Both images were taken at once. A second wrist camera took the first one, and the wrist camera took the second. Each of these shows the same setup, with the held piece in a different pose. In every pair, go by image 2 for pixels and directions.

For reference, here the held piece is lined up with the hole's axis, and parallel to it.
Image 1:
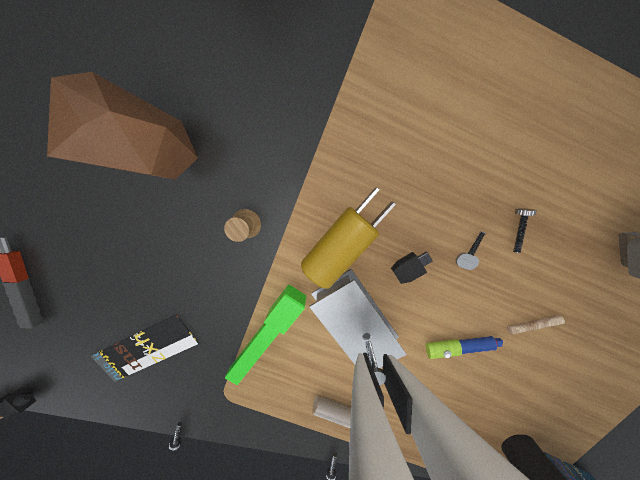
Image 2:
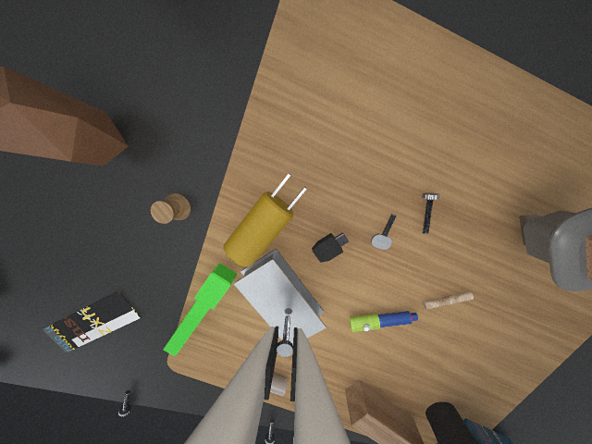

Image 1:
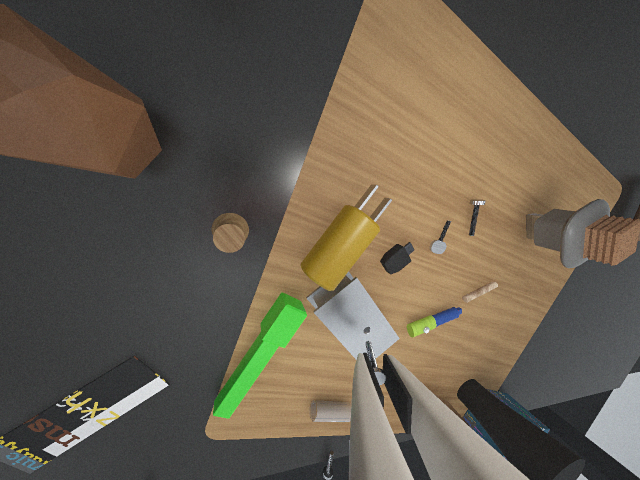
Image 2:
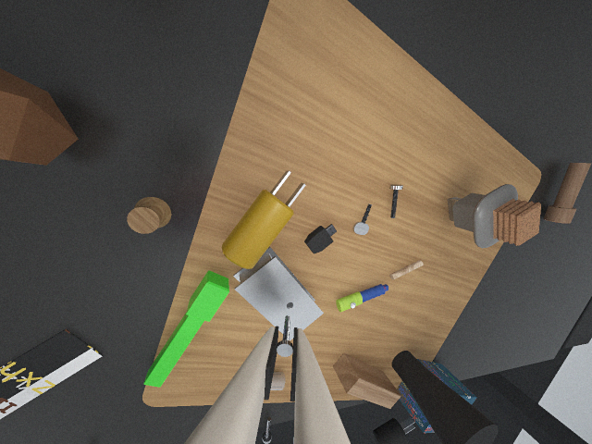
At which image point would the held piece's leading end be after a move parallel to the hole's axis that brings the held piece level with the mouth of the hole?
(284, 308)

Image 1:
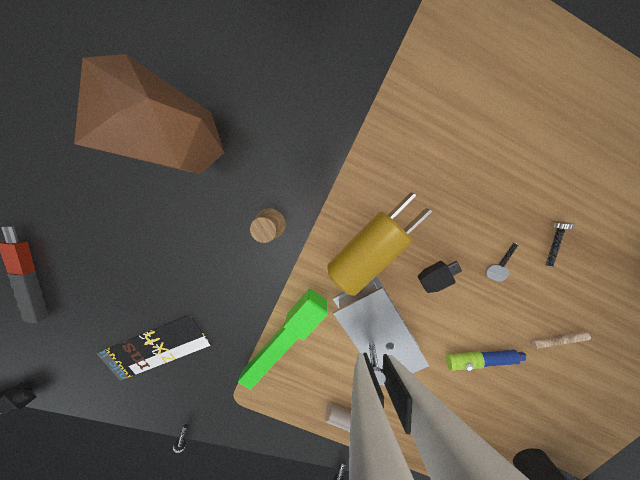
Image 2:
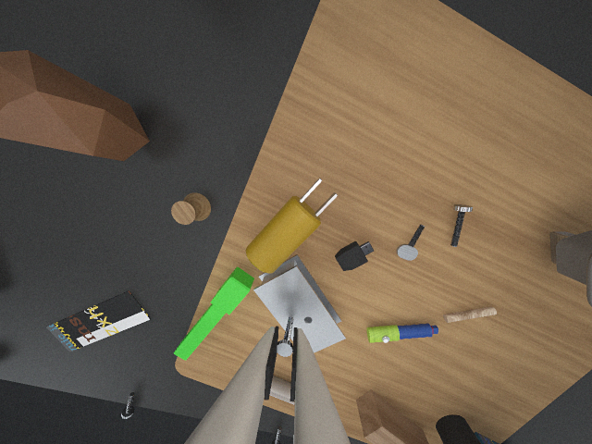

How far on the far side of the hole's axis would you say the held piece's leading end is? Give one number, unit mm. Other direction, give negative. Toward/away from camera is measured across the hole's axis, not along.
-1.4

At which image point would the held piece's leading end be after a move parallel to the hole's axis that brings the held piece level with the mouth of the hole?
(291, 318)

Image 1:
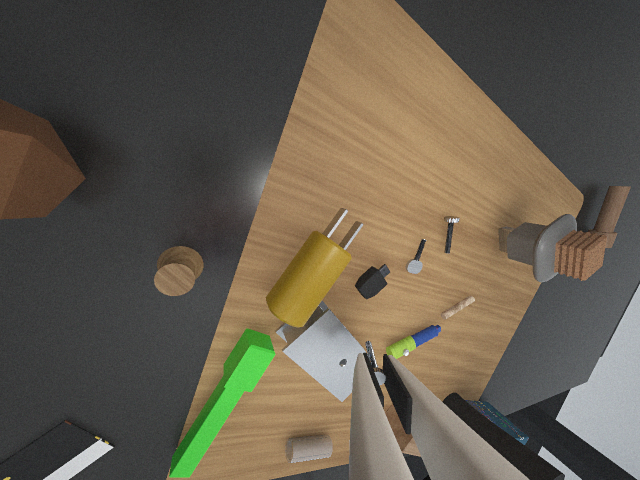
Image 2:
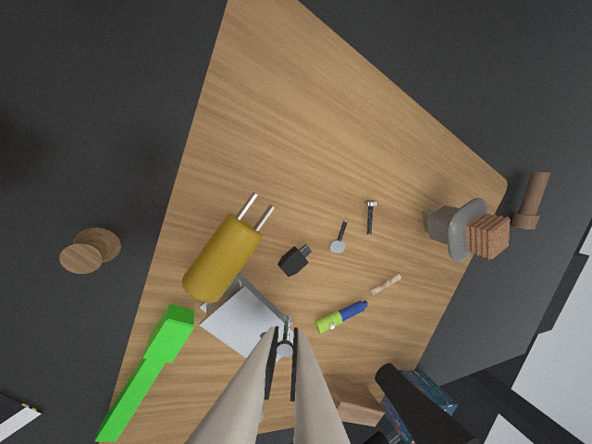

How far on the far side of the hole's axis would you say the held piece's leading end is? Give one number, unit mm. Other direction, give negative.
-4.6

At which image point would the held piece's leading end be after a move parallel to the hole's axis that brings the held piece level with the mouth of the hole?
(287, 316)

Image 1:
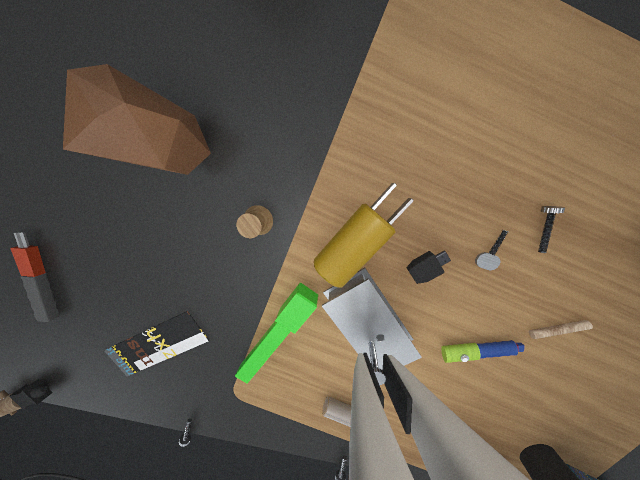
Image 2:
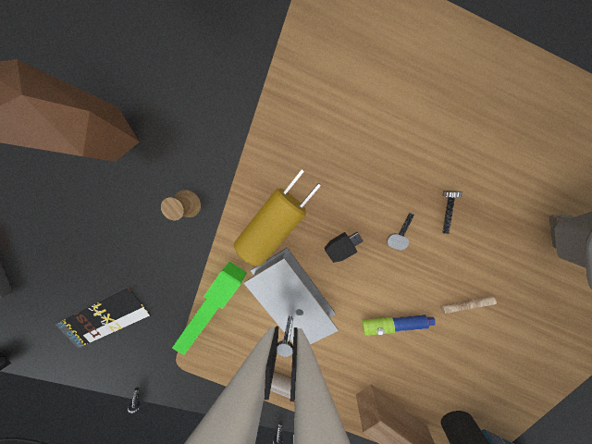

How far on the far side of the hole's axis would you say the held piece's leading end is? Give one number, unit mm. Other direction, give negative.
3.0

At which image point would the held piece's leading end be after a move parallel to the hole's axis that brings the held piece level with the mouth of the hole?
(291, 315)
